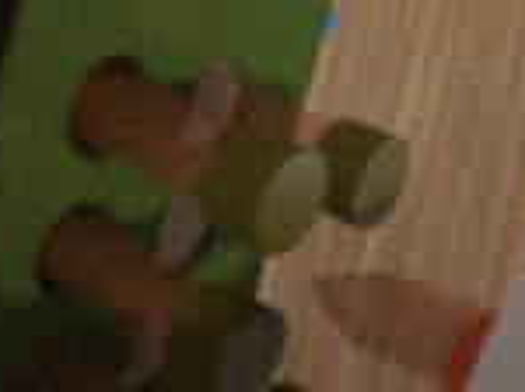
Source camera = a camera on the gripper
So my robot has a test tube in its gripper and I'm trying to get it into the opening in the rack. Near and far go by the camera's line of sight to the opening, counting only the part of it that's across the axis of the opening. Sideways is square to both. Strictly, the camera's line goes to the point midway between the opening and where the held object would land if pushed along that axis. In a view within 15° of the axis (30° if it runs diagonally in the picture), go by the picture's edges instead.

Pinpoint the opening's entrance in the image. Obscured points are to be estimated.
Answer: [182, 236]
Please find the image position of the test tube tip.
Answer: [316, 284]
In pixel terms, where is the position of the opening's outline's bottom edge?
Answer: [159, 276]
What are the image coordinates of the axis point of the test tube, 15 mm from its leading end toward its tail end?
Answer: [418, 328]
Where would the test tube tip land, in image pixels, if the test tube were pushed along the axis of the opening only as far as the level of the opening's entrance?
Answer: [171, 208]
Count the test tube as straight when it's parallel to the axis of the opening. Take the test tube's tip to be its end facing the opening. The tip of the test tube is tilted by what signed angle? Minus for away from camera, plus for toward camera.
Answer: -10°
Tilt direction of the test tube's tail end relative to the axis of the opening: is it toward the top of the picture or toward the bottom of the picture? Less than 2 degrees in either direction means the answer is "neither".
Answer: neither
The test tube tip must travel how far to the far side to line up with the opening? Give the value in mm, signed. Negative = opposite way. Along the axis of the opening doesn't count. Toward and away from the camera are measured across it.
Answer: 5.6
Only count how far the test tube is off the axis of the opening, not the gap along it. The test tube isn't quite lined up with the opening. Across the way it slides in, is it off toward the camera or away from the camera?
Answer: toward
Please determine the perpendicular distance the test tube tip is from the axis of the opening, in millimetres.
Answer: 6.3
